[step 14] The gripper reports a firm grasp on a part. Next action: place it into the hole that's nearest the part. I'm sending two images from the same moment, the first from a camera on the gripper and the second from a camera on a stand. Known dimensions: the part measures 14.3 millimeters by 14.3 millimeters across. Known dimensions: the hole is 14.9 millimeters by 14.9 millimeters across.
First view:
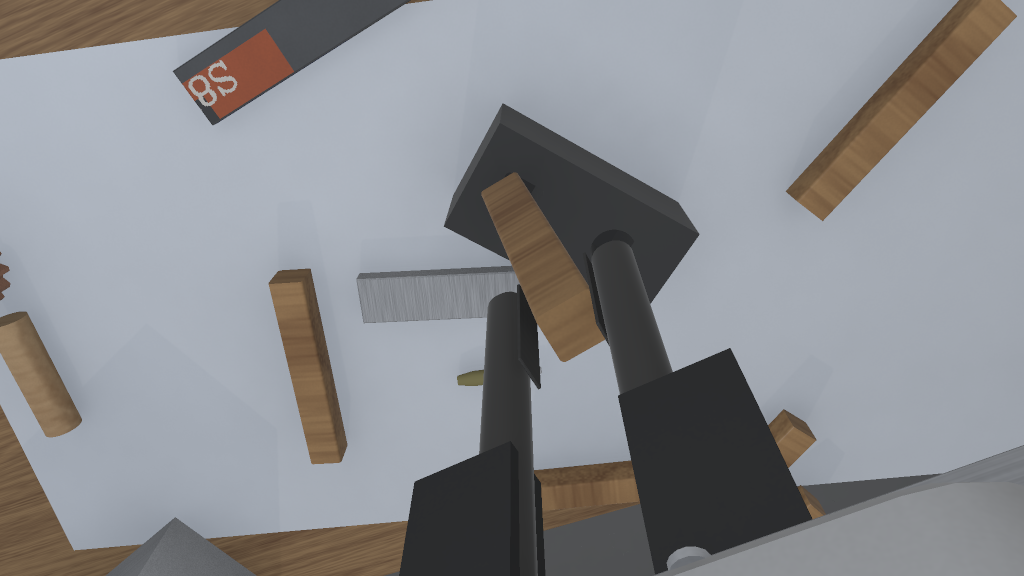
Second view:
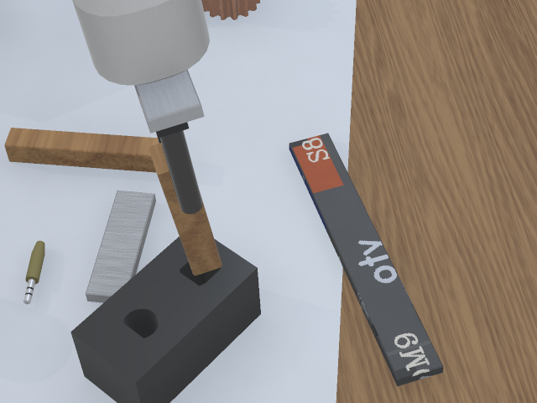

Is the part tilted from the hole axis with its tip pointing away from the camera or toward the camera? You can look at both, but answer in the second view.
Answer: Away

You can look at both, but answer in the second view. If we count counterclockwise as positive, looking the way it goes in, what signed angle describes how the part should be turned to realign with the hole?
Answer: 32°

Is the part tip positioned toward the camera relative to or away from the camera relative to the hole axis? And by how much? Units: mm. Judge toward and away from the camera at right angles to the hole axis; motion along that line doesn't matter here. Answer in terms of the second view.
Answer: Away, 2.1 mm

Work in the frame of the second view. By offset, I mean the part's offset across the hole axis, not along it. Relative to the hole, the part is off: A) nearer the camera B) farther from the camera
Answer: B

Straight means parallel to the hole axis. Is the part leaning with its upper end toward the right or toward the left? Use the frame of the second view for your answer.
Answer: Its upper end is leaning toward the left.

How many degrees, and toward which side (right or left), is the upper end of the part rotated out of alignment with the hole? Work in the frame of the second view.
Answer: 5° to the left
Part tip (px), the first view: [508, 198]
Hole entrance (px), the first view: [516, 199]
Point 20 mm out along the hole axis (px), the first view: [515, 217]
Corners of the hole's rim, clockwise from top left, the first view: [507, 170], [545, 191], [524, 226], [487, 207]
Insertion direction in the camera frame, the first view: [0.01, -0.41, 0.91]
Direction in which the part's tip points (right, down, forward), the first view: [-0.17, -0.43, 0.89]
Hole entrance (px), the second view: [200, 269]
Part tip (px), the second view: [204, 258]
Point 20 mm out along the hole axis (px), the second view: [196, 243]
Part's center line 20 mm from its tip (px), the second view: [197, 238]
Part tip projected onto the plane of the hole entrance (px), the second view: [204, 265]
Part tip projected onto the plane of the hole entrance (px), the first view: [508, 194]

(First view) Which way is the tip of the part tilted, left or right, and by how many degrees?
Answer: Left, 11 degrees
